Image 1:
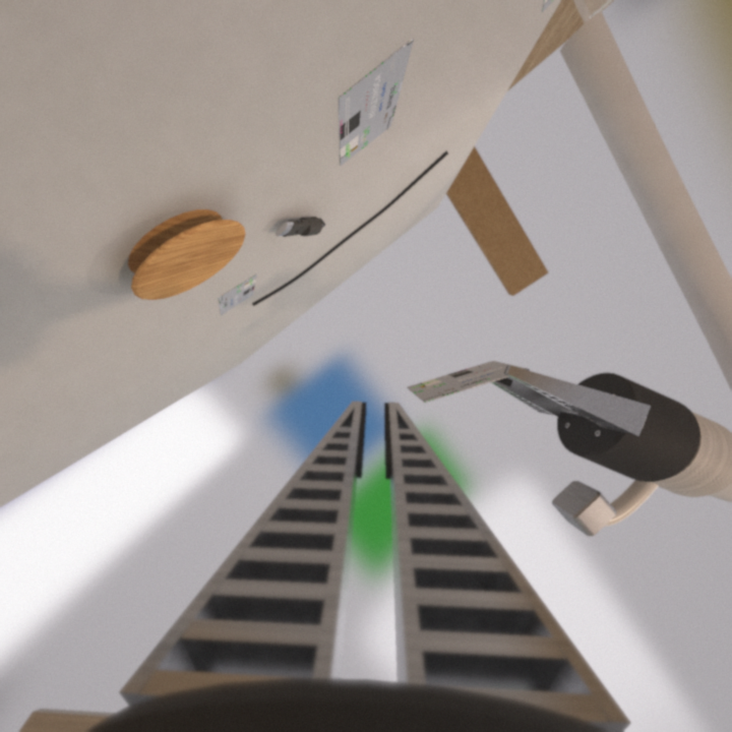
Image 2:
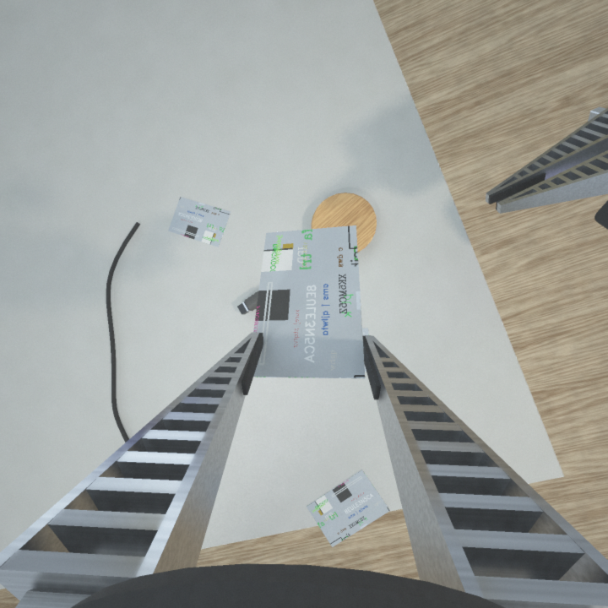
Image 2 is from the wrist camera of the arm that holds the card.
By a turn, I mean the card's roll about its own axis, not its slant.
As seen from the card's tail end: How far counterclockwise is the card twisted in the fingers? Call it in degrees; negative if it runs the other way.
8.5

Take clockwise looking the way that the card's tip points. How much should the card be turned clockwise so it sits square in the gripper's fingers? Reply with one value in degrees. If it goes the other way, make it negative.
8.5
